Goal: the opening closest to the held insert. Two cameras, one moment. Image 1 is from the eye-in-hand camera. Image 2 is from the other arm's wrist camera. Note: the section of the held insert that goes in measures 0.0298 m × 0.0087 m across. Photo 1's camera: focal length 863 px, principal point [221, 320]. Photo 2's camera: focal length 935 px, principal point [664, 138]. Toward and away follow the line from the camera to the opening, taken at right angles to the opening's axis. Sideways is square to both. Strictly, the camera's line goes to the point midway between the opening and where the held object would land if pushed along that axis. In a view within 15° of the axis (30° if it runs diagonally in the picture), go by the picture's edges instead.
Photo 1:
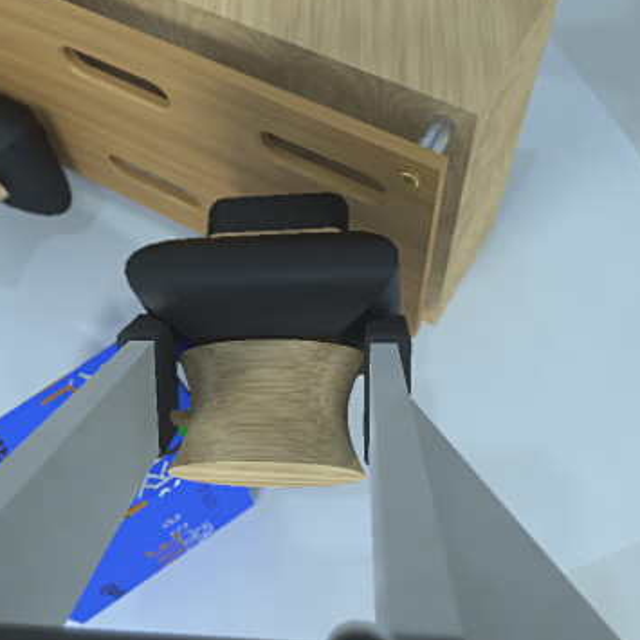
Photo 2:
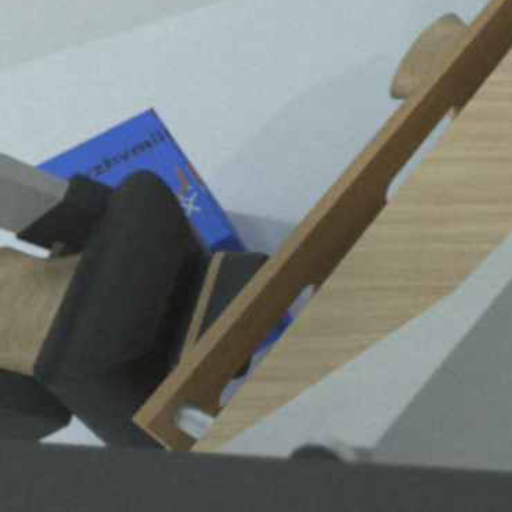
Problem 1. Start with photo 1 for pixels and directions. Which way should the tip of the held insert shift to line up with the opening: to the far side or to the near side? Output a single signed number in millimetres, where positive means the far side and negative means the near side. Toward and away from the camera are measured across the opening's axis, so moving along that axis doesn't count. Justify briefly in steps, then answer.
Photo 1: tip at [278, 205], opening at [320, 169]
Photo 2: tip at [255, 313], opening at [260, 339]
Let g be the gap along the axis, d the offset away from photo 1's camera, and s the offset to the right in photo 1
s ≈ -3.0 mm
In photo 1 it looks 11.2 mm out along the axis: 0.88 g + 0.48 d = 11.2
In photo 2 it looks 3.9 mm out along the axis: 0.86 g - 0.51 d - 0.08 s = 3.9
Solving: g = 8.7 mm, d = 7.4 mm
Answer: -7.4
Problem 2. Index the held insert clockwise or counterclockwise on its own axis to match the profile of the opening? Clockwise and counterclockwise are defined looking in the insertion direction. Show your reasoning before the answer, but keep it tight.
Across its tip, its midline runs from [213, 209] to [344, 202]
Matched to the opening, that would run from [213, 206] to [345, 204]
So it's rolled about 4° counterclockwise
Answer: Clockwise
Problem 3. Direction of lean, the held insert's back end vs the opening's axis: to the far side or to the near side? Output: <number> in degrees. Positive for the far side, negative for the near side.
-12
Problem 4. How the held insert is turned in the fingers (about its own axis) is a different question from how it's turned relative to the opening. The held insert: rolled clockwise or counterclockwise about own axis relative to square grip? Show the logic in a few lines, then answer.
Across its tip, its midline runs from [213, 209] to [344, 202]
Square in the fingers, that would run from [213, 206] to [345, 204]
So it's rolled about 4° counterclockwise
Answer: Counterclockwise
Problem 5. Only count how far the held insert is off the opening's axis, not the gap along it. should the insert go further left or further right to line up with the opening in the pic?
further right
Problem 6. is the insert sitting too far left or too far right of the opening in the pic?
too far left
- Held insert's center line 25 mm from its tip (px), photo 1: [272, 311]
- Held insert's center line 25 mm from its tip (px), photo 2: [138, 316]
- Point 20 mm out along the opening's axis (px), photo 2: [186, 300]
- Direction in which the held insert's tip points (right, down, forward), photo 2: [1.00, -0.02, 0.03]
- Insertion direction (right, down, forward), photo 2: [0.90, 0.36, -0.26]
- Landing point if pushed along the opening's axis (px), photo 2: [287, 329]
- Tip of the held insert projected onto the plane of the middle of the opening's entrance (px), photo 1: [298, 175]
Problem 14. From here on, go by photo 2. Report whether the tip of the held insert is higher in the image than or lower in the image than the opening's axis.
Higher
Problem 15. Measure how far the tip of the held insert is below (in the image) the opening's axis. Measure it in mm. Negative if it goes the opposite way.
-4.1
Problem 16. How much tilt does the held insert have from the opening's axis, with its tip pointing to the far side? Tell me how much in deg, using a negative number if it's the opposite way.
7
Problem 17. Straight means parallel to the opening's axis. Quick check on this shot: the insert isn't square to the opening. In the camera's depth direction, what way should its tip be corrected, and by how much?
Toward the camera, 7°
